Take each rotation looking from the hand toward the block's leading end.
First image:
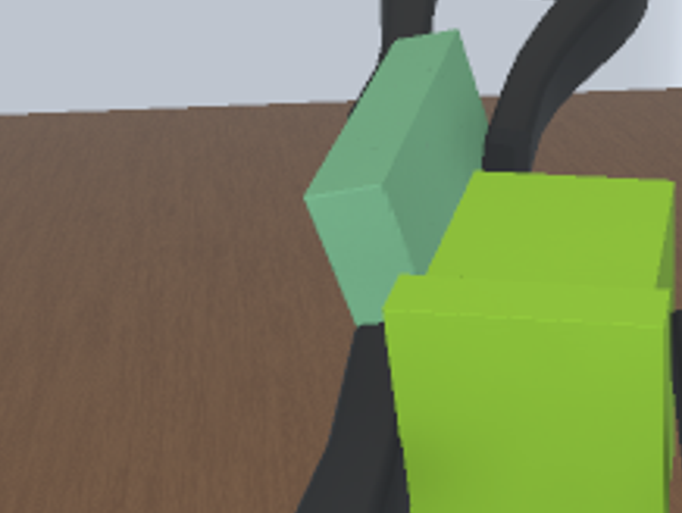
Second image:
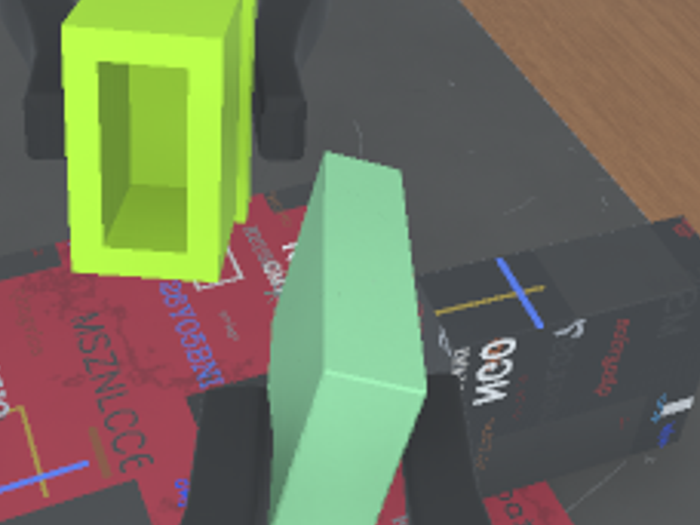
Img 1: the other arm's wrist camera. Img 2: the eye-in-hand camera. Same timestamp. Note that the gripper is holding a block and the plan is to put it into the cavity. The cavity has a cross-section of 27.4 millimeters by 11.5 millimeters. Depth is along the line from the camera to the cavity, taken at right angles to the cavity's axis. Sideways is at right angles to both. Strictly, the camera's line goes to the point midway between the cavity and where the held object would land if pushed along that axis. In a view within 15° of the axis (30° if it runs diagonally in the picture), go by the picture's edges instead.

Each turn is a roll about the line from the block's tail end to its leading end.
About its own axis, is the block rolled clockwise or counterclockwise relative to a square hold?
clockwise
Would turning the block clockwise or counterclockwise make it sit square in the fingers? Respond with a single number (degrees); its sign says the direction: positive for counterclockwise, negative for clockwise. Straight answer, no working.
19.3
